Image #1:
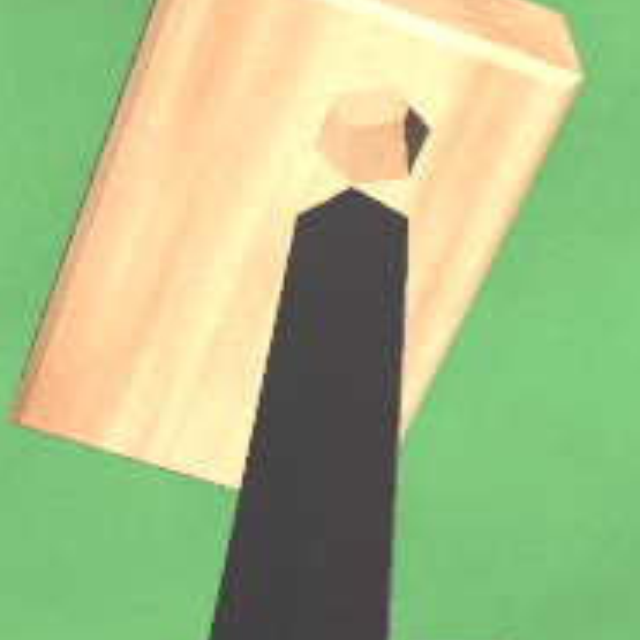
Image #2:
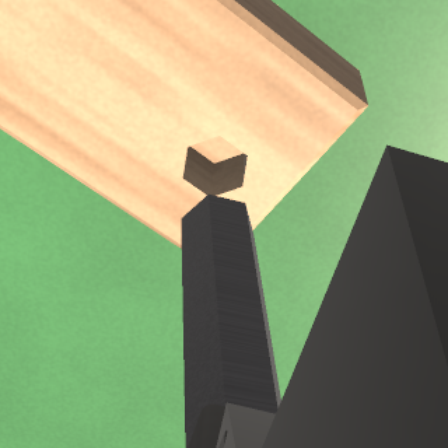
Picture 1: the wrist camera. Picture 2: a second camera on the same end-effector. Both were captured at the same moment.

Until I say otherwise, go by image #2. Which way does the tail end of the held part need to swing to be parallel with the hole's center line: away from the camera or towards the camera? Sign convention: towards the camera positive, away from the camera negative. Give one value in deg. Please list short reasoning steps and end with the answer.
If it were straight, the held part would be seen about 30° from end-on
It's seen about 28° from end-on
Its tail end leans 30 - 28 = 2° towards the camera, so its tip points away from the camera
=> -2

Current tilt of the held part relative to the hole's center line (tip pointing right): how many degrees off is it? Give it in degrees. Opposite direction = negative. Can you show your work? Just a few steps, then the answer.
Tip at (217, 224)
30 mm back along its center line: (232, 379)
If it were straight, that would be at (202, 389)
The difference has a component of 28.7 px right
At about 10.99 px/mm, that's 28.7 / 10.99 = 2.6 mm
Its tail end leans asin(2.6 / 30) = 5° that way, so its tip points left
=> -5

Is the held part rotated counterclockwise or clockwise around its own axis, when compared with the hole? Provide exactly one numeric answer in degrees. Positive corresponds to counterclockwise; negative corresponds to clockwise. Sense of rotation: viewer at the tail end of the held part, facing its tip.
22

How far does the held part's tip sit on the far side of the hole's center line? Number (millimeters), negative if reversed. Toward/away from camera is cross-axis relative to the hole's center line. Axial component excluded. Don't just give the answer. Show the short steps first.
Image #2: tip at (217, 224), hole at (215, 167)
Image #1: tip at (353, 241), hole at (371, 137)
Let g be the gap along the axis, d the offset away from image #2's camera, and s the offset to the right in image #2
s ≈ 1.1 mm
In image #2 it looks 6.8 mm out along the axis: 0.45 g + 0.89 d - 0.01 s = 6.8
In image #1 it looks 7.4 mm out along the axis: 0.45 g - 0.14 d - 0.88 s = 7.4
Solving: g = 18.1 mm, d = -1.5 mm
=> -1.5
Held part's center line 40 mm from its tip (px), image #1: (307, 609)
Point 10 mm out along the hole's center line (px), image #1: (374, 196)
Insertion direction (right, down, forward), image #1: [-0.02, -0.47, 0.88]
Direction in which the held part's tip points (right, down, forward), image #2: [-0.11, -0.44, 0.89]
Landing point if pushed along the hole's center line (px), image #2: (223, 158)
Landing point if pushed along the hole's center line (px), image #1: (351, 128)

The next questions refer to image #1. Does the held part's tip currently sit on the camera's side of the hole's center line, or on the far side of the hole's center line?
Camera's side

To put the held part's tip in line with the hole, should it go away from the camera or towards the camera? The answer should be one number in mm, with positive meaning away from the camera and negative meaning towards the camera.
0.8
